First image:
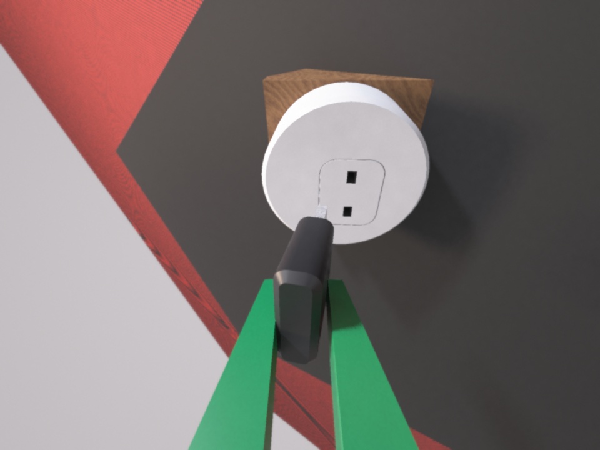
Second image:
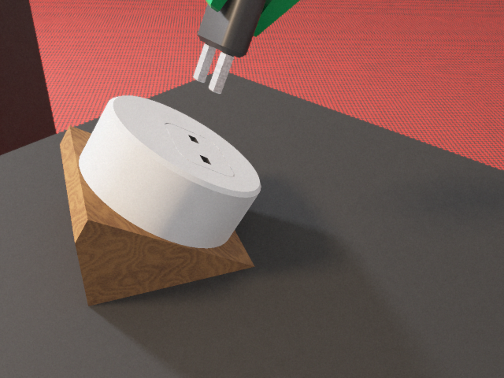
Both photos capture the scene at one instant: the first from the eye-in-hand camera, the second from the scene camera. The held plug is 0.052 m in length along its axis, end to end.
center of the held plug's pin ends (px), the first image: (321, 233)
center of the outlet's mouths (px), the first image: (349, 195)
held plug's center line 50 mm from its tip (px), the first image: (296, 322)
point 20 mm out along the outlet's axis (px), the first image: (352, 217)
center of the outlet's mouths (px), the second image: (199, 149)
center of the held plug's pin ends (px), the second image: (206, 85)
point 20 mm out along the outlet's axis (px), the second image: (219, 116)
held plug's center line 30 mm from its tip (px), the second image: (228, 23)
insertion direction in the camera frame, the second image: [-0.52, 0.79, 0.31]
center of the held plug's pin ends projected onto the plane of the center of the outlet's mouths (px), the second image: (174, 140)
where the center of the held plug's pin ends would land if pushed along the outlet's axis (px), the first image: (321, 196)

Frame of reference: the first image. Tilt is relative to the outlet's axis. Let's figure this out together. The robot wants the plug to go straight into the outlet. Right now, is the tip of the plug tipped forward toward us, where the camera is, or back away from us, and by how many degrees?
Back away from us, 10 degrees.

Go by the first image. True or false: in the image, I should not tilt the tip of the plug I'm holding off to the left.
False

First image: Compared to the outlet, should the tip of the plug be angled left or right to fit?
Left.

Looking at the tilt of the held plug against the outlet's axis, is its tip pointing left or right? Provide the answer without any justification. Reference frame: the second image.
right

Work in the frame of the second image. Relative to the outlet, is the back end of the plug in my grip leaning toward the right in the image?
No
